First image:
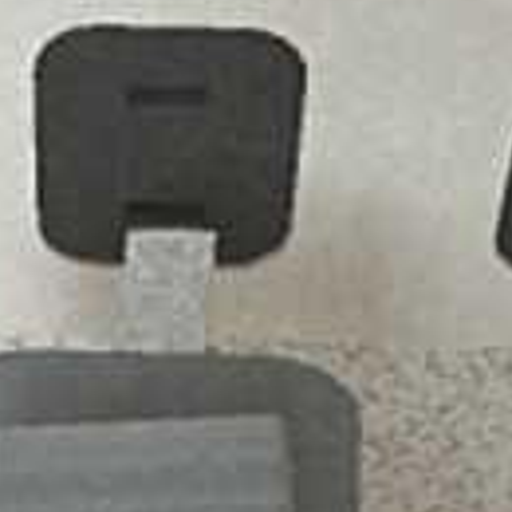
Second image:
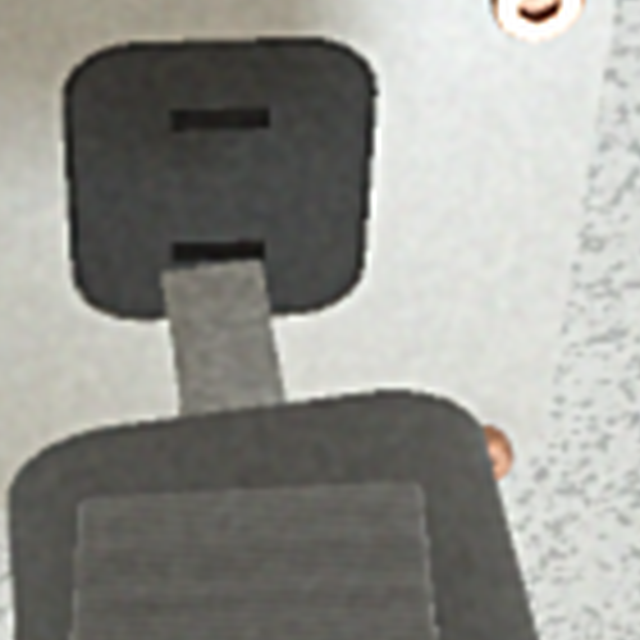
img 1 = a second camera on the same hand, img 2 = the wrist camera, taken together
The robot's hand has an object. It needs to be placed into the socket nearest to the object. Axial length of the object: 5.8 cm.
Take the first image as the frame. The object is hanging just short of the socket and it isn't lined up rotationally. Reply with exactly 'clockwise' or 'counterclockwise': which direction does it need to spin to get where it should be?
clockwise
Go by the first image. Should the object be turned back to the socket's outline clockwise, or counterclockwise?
clockwise
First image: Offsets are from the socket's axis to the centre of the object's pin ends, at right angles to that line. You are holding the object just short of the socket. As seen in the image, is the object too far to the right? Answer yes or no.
Yes
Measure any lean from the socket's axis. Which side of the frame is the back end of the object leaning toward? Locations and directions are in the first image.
Left
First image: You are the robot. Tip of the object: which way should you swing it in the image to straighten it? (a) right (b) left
b
